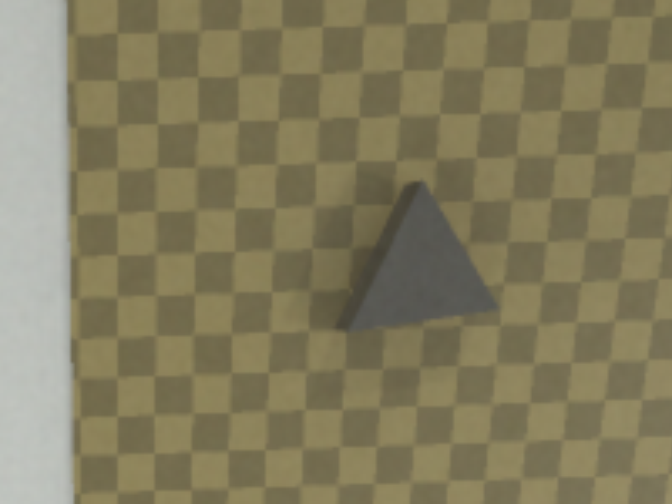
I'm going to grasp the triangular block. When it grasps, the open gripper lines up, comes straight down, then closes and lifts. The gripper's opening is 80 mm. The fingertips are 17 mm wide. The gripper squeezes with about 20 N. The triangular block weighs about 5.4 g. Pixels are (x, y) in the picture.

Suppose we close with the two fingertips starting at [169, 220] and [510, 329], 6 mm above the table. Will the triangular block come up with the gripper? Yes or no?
Yes
